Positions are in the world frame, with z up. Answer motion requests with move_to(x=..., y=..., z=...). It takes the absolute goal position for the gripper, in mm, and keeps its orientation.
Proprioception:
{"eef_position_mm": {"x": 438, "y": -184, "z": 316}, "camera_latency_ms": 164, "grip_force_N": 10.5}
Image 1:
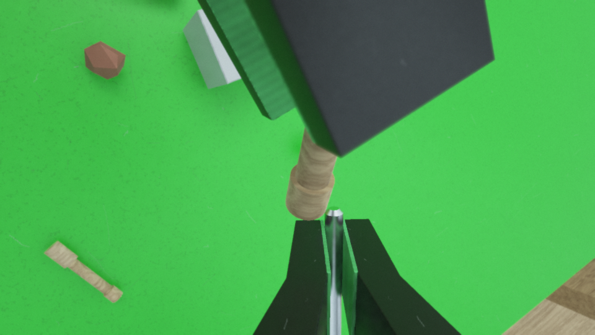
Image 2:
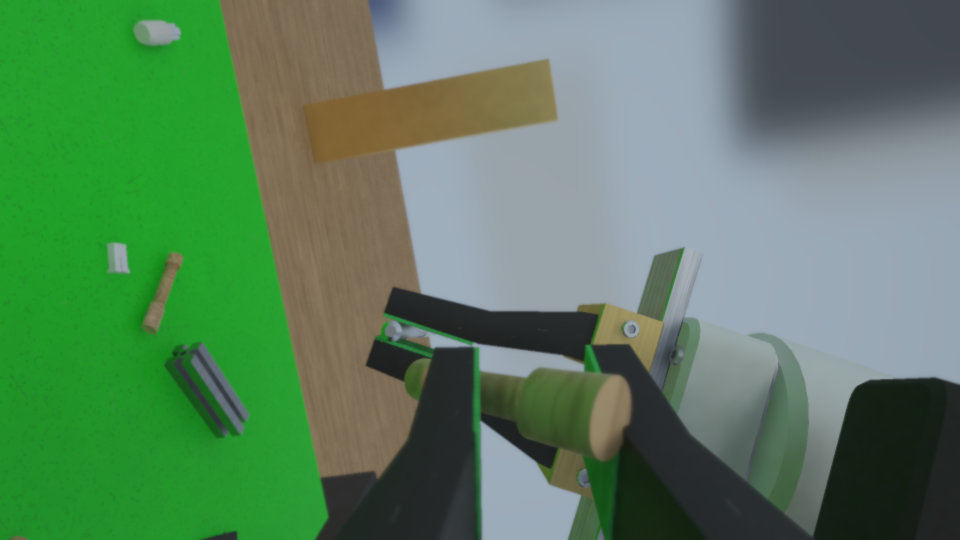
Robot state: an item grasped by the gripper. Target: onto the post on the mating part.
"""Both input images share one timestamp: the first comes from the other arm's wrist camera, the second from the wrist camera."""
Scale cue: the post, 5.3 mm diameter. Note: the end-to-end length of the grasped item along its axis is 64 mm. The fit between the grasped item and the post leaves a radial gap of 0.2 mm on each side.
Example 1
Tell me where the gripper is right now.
{"x": 438, "y": -184, "z": 316}
